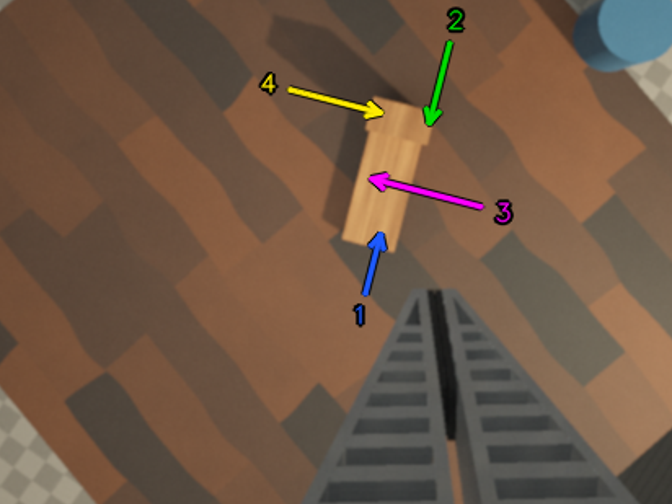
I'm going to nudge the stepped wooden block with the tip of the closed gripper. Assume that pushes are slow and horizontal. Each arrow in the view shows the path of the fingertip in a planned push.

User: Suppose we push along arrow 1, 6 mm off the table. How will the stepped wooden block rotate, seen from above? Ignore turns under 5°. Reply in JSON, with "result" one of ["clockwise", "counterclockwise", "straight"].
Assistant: {"result": "straight"}
